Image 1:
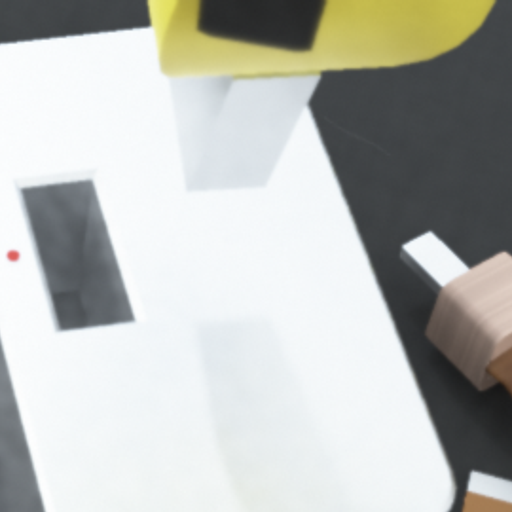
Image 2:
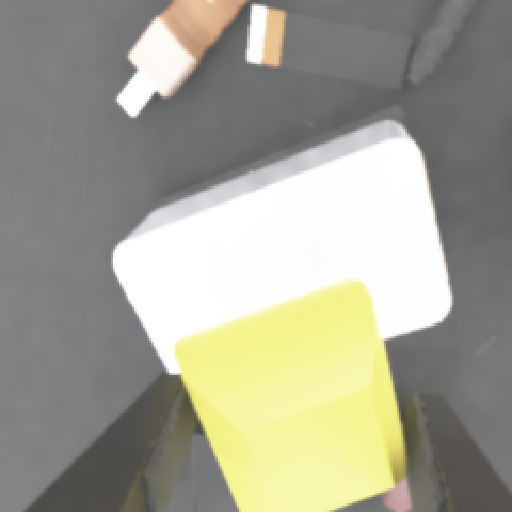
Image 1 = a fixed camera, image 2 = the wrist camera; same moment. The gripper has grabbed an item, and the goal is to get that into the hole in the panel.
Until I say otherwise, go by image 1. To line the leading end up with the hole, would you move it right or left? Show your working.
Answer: Leading end at x=209, y=104, hole at x=77, y=248
Gap along the axis ≈ 26.4 mm
Pushed straight in, it lands at x=183, y=241
Its miss has a component of 103.0 px right
Scale that way ≈ 7.28 px/mm
Offset = 103.0 / 7.28 = 14.1 mm
Final answer: left
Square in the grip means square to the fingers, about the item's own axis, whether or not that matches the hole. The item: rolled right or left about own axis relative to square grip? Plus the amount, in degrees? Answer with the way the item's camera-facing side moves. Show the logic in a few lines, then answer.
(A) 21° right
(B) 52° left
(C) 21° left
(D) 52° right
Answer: Across its leading end, its midline runs from x=172, y=106 to x=246, y=101
Square in the fingers, that would run from x=172, y=94 to x=245, y=113
So it's rolled about 21° right
Final answer: A
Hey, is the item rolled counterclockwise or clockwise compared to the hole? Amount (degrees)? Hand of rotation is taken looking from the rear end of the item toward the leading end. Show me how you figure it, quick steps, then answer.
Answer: Across its leading end, its midline runs from x=172, y=106 to x=246, y=101
Matched to the hole, that would run from x=172, y=108 to x=245, y=99
So it's rolled about 4° clockwise
Final answer: clockwise, 4°
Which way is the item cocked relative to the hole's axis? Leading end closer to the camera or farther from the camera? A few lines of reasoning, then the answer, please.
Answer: If it were straight, the item would be seen about 46° from end-on
It's seen about 32° from end-on
Its rear end leans 46 - 32 = 14° closer to the camera, so its leading end points farther from the camera
Final answer: farther
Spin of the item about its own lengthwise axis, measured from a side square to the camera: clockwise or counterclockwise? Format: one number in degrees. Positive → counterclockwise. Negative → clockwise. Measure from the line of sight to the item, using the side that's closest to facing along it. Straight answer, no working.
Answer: 28
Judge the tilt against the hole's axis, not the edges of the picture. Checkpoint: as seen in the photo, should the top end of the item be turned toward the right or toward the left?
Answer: left
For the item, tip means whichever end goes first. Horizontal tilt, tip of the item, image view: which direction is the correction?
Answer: Right
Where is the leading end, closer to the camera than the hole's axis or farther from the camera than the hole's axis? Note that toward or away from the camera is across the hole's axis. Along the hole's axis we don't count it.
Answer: farther
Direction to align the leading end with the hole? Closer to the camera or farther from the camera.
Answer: closer
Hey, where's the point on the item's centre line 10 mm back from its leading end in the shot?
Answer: x=225, y=62
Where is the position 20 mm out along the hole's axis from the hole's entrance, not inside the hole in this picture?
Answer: x=90, y=145
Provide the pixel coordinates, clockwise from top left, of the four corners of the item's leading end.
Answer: x=159, y=22, x=232, y=18, x=260, y=187, x=185, y=192
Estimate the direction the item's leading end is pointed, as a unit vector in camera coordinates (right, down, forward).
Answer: [-0.07, 0.31, 0.95]
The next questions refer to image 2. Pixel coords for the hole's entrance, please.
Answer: x=281, y=330
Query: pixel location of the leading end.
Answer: x=259, y=321
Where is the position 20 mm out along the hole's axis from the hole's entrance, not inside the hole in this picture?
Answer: x=276, y=359
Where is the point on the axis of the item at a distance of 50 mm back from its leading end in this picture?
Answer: x=297, y=405
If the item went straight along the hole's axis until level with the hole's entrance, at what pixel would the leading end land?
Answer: x=268, y=285
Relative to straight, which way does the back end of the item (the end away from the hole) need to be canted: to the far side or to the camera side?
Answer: Far side
